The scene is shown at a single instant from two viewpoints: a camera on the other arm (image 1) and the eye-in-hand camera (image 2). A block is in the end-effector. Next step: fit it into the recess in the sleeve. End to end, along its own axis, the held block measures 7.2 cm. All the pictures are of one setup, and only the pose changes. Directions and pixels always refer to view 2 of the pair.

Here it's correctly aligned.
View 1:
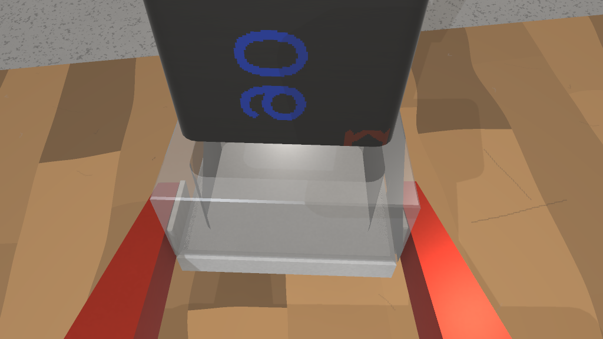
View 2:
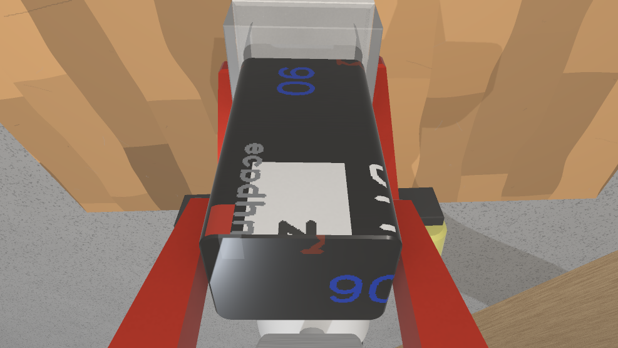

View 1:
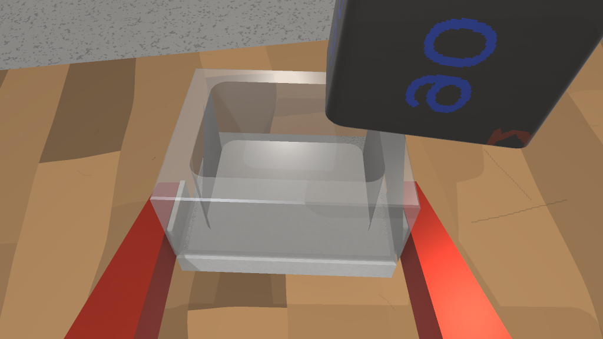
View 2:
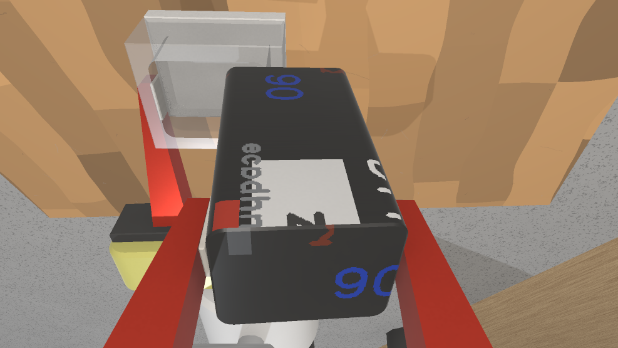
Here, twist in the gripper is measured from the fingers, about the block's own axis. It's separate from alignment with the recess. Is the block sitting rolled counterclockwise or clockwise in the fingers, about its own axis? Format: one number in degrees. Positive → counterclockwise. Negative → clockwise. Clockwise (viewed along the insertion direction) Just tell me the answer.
-2
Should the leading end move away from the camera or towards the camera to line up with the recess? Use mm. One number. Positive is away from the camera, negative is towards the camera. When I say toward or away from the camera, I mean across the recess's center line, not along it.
8.8
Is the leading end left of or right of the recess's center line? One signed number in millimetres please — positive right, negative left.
25.6
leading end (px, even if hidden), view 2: (286, 109)
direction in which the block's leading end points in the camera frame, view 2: [-0.10, -0.64, 0.76]

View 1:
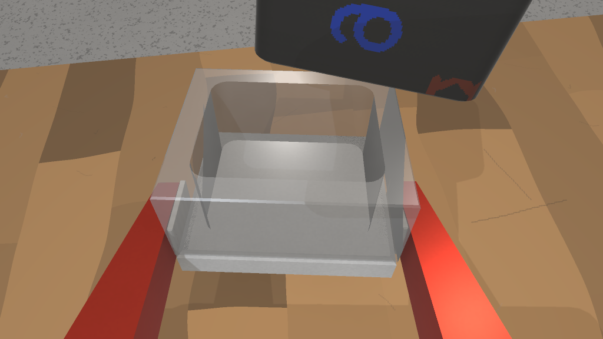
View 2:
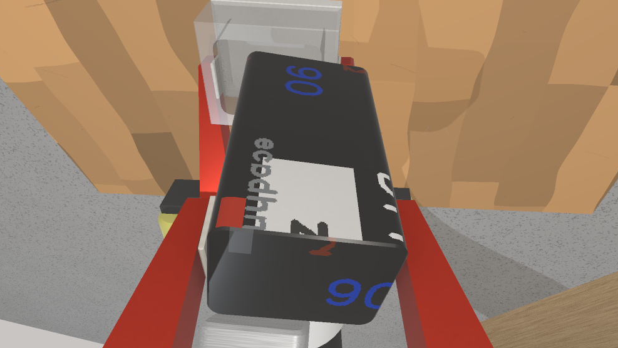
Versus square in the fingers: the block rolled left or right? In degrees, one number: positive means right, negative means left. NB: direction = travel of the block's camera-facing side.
8
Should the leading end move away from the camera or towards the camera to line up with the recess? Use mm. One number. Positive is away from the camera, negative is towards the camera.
8.4
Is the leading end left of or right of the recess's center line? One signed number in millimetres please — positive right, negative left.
13.5
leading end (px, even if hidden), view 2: (302, 101)
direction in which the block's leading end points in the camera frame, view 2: [-0.01, -0.69, 0.73]
